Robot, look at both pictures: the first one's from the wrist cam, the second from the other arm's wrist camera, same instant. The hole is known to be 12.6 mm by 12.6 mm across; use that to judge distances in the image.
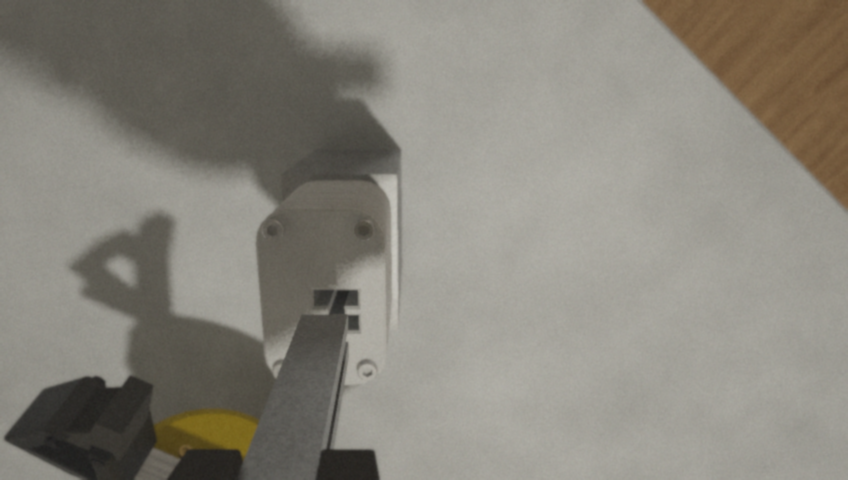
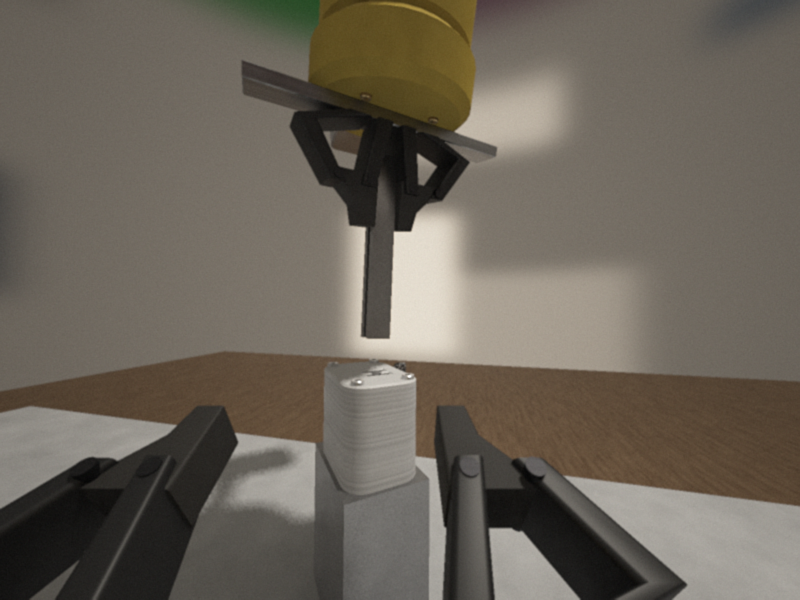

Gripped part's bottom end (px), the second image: x=375, y=337
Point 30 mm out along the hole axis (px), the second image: x=376, y=313
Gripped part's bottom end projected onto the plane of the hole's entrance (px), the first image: x=334, y=308
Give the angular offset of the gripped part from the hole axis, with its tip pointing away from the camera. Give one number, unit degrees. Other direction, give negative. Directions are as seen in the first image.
1
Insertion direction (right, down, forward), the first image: [0.00, -0.28, 0.96]
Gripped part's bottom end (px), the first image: x=325, y=335
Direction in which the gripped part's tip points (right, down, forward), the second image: [-0.04, 1.00, -0.04]
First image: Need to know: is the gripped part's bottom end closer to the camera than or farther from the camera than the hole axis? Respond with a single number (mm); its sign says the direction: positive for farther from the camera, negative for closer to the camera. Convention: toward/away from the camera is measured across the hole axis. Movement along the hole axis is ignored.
-0.5
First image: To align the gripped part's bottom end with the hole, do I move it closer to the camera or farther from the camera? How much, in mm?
Farther, 0.5 mm
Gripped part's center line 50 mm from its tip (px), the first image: x=291, y=462
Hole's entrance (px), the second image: x=376, y=372
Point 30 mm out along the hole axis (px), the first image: x=319, y=362
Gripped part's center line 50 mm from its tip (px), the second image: x=379, y=240
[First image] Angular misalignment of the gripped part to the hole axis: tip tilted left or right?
Left
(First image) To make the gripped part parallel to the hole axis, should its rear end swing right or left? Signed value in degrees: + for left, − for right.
2
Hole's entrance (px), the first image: x=336, y=311
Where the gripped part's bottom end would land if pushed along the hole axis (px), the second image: x=374, y=371
